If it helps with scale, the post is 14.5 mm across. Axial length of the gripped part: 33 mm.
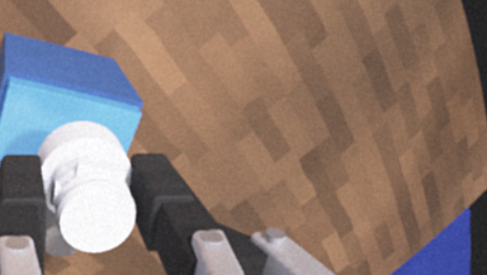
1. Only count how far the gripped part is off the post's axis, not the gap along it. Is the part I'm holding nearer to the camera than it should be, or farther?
It's nearer than it should be.
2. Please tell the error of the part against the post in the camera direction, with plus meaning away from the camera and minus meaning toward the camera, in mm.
-32.7 mm
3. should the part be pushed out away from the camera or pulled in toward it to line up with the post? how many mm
pushed out away from the camera, 32.7 mm
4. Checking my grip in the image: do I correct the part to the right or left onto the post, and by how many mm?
Left, 10.9 mm
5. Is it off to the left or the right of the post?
right
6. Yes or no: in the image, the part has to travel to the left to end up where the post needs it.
Yes
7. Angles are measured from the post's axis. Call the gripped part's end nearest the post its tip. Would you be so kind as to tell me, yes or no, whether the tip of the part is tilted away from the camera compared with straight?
Yes
